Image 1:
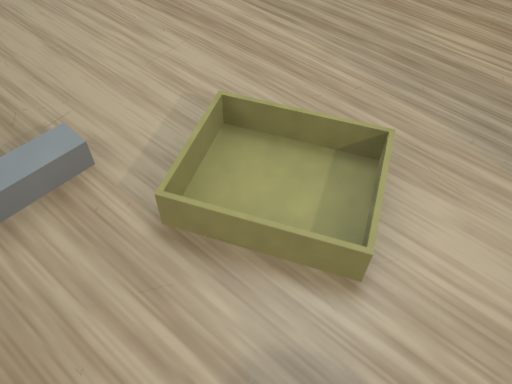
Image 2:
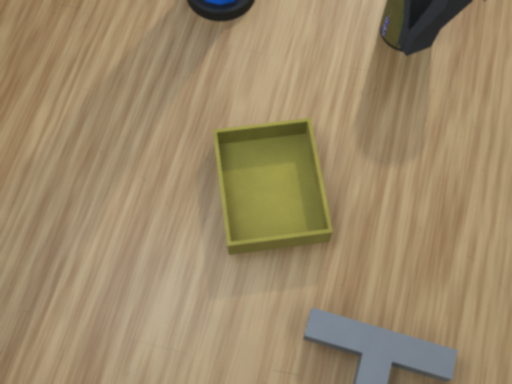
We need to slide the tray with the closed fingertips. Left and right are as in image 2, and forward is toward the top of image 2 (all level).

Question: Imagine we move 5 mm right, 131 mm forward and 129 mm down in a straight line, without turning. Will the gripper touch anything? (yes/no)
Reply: no
